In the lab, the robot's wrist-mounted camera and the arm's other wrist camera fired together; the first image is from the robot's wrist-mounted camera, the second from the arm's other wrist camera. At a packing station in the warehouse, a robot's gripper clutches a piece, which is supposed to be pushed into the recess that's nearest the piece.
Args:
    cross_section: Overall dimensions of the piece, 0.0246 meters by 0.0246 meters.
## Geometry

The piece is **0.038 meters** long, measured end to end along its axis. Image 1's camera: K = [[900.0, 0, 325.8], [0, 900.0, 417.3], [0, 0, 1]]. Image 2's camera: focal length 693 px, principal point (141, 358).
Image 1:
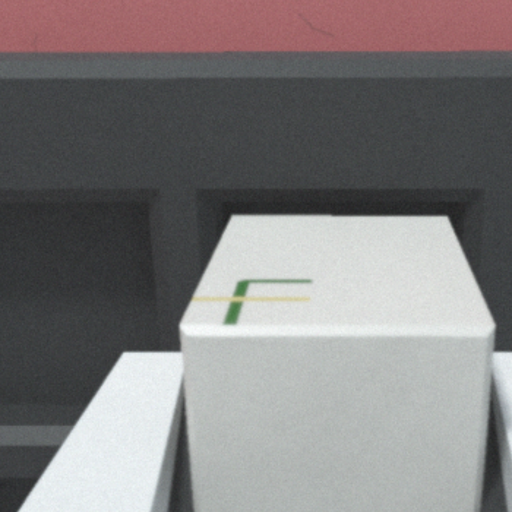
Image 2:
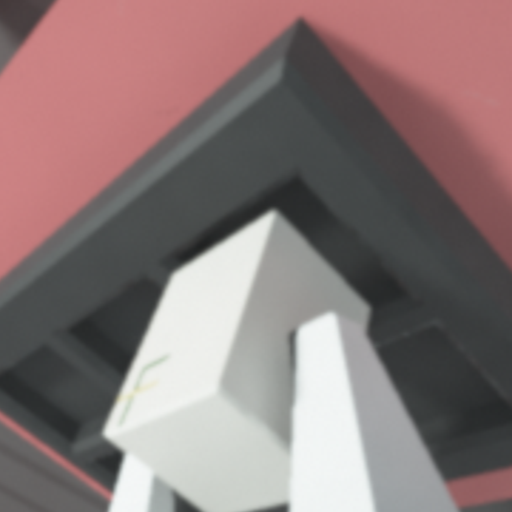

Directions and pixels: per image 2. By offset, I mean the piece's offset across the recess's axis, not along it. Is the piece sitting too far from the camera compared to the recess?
No
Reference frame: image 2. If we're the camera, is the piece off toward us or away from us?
toward us
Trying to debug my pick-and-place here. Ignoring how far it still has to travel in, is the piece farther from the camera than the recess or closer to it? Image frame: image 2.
Closer
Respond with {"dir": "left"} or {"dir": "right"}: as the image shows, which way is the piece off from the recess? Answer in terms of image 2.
{"dir": "left"}
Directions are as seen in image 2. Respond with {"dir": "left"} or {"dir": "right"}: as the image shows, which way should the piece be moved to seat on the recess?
{"dir": "right"}
